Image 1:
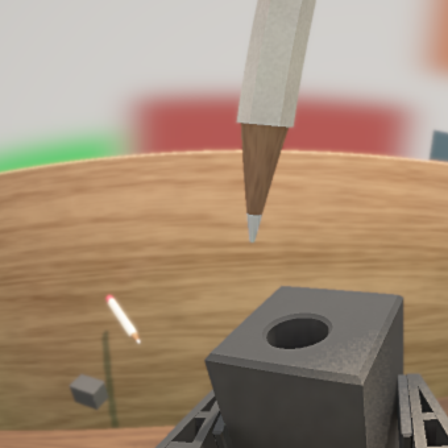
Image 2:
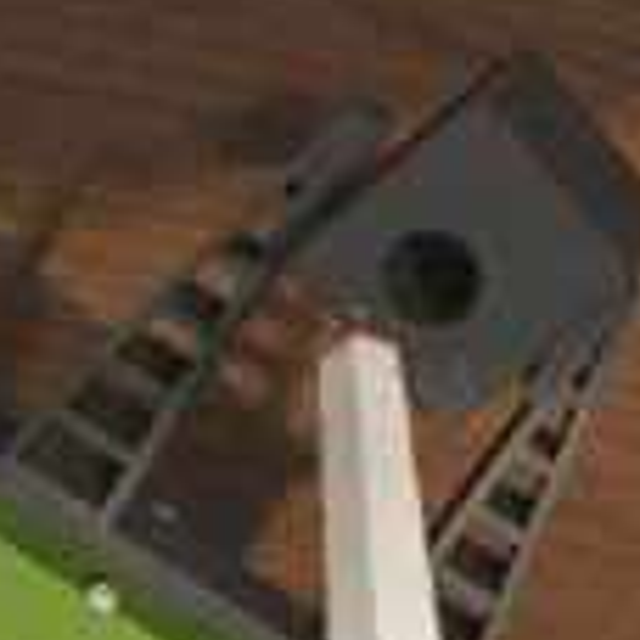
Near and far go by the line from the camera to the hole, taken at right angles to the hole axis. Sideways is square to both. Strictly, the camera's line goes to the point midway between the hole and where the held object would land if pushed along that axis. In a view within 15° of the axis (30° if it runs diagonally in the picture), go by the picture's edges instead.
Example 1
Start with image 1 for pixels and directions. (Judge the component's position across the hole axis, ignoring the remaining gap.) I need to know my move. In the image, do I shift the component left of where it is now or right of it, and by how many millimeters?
Right of it, 6.3 mm
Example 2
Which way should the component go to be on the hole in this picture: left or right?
right
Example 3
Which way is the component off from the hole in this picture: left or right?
left
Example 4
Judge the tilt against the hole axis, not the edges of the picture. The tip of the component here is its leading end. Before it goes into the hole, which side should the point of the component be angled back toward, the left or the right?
It should be angled back toward the right.
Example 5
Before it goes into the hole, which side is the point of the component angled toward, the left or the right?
It's angled toward the left.
